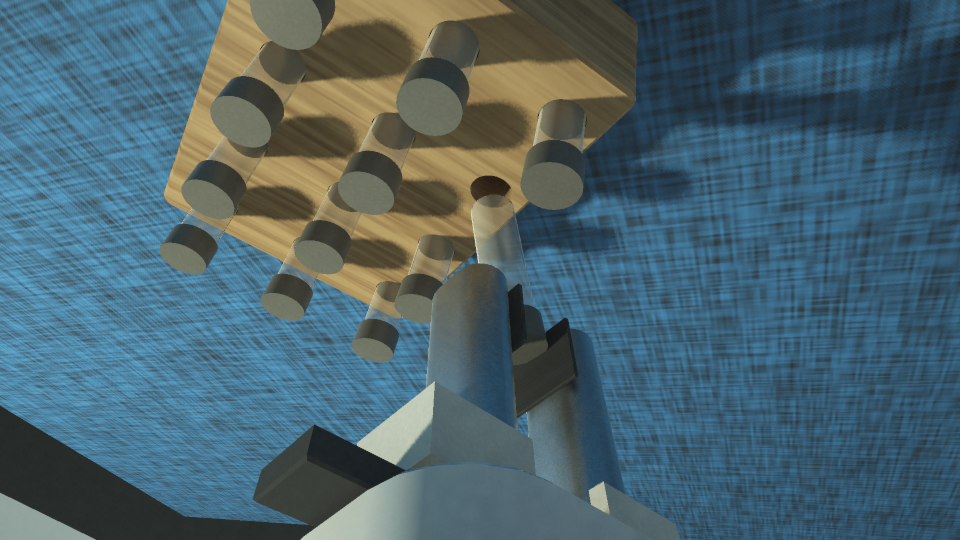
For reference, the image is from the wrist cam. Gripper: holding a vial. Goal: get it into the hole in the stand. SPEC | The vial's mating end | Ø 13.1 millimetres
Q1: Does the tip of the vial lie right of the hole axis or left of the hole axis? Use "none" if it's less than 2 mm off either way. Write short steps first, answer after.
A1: Tip at (491, 208), hole at (491, 191)
Gap along the axis ≈ 10.5 mm
Pushed straight in, it lands at (497, 185)
Its miss has a component of 4.3 px right
Scale that way ≈ 3.17 px/mm
Offset = 4.3 / 3.17 = 1.4 mm
=> none
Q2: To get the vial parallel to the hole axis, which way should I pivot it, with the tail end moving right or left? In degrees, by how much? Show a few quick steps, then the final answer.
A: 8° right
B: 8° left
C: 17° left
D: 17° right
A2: Tip at (491, 208)
30 mm back along its center line: (506, 287)
If it were straight, that would be at (473, 284)
The difference has a component of 32.8 px right
At about 3.67 px/mm, that's 32.8 / 3.67 = 8.9 mm
Its tail end leans asin(8.9 / 30) = 17° that way, so its tip points left
=> C
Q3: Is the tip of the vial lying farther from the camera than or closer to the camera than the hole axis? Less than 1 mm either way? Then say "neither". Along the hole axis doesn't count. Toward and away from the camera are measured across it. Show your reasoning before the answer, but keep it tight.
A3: Tip at (491, 208), hole at (491, 191)
Gap along the axis ≈ 10.5 mm
Pushed straight in, it lands at (497, 185)
Its miss has a component of 8.1 px closer to the camera
Scale that way ≈ 2.34 px/mm
Offset = 8.1 / 2.34 = 3.5 mm
=> closer
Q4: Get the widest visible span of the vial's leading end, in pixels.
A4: 39 px
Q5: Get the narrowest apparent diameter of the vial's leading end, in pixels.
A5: 26 px
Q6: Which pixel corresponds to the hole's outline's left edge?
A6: (470, 186)
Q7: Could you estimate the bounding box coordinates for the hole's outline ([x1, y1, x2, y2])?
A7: [470, 175, 512, 207]
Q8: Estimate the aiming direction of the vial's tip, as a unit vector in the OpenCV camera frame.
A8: [-0.12, -0.78, 0.61]
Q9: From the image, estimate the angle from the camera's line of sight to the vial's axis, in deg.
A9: 47°
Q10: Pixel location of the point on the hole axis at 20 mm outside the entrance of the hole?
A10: (480, 237)
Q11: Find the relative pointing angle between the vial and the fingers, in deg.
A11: 16°
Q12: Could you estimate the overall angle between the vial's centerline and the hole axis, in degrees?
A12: 17°
